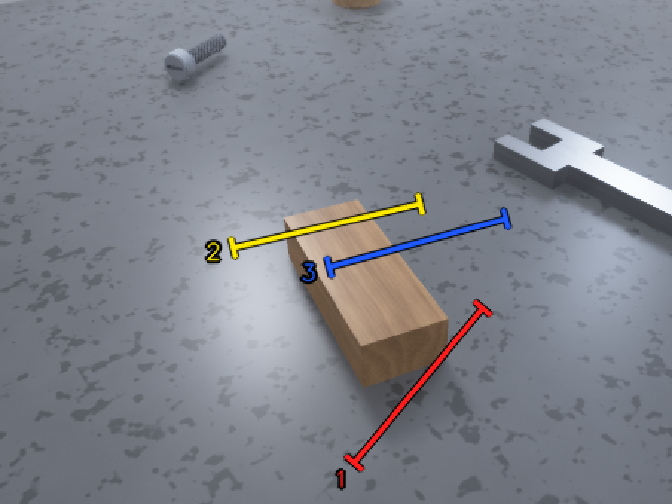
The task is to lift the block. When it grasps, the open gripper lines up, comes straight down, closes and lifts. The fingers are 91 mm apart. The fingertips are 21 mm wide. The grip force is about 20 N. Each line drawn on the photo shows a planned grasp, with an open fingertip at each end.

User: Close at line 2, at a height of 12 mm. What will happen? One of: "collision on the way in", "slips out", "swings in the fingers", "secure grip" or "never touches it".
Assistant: secure grip
